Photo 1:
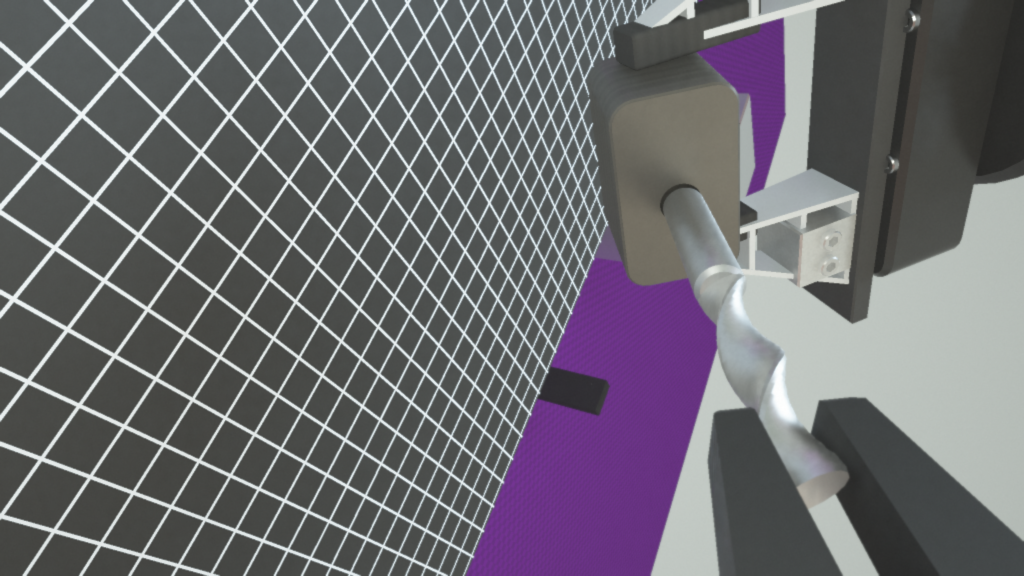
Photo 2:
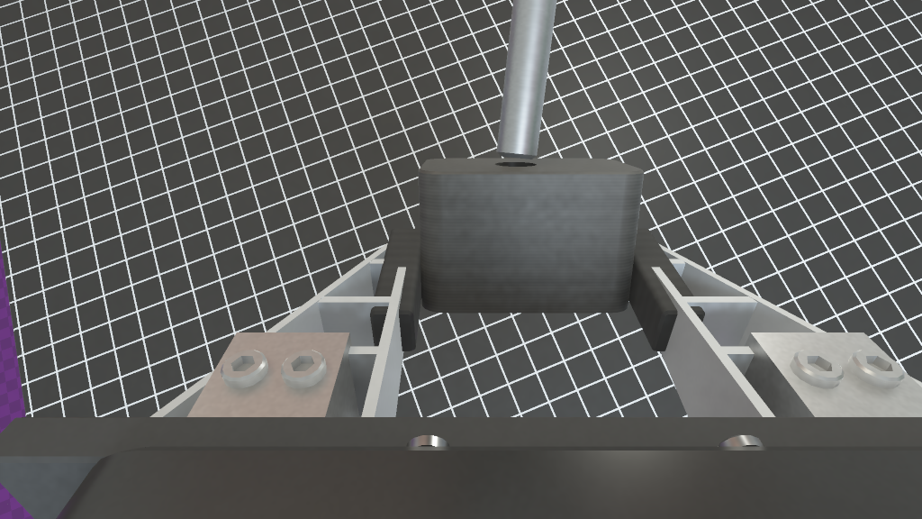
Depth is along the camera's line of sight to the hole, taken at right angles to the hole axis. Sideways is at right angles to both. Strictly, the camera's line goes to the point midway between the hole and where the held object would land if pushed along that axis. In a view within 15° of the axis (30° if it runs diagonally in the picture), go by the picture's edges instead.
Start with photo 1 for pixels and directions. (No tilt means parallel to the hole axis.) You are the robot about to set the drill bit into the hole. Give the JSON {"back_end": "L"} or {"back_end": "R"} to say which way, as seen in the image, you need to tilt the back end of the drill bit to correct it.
{"back_end": "R"}
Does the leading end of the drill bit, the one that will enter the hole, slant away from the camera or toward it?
away
